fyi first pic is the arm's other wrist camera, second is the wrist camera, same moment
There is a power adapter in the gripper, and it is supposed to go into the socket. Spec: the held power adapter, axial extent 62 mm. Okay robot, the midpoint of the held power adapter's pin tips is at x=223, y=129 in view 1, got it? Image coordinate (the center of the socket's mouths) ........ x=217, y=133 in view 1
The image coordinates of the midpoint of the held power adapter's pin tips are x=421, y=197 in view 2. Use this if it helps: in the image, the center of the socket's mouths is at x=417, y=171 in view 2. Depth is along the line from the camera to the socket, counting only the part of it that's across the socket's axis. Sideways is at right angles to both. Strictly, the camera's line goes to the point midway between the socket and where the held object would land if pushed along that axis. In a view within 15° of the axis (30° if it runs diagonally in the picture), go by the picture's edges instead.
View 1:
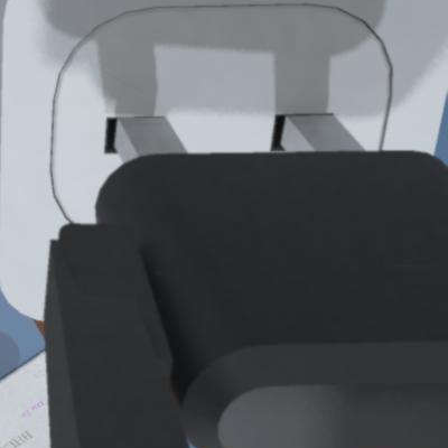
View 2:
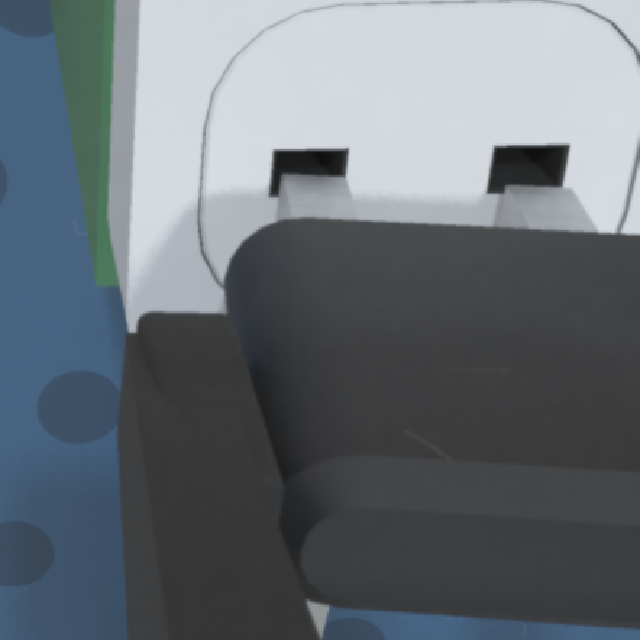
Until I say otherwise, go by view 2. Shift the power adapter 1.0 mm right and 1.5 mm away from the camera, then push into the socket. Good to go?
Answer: Not yet. That move goes the wrong way. Tilt the power adapter's back end 4 degrees right and 3 degrees away from the camera, pivoting on its leading end. Twist it 2 degrees counterclockwise, as seen from its back end. Shift the power adapter 1.0 mm right and 1.5 mm towards the camera. Then slide it straight in.
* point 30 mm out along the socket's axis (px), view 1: x=272, y=243
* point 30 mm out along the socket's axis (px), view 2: x=504, y=310
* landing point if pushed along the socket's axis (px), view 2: x=415, y=187
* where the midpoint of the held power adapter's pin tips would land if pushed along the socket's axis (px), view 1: x=219, y=121
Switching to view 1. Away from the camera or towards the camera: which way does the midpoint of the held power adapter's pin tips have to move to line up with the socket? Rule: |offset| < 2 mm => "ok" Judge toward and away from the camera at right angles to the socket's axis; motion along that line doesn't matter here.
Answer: ok
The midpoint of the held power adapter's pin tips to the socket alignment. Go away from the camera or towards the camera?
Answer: away
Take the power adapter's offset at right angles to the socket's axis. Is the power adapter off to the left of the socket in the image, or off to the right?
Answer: It's off to the right.
